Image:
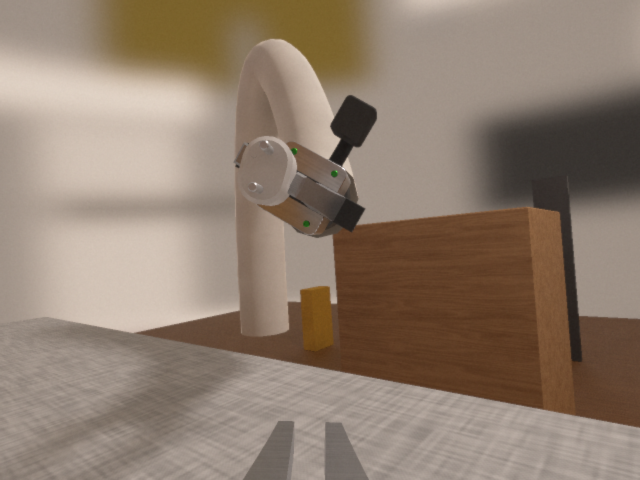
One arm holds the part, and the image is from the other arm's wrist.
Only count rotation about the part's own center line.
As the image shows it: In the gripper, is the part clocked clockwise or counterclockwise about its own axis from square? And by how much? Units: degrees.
14° counterclockwise
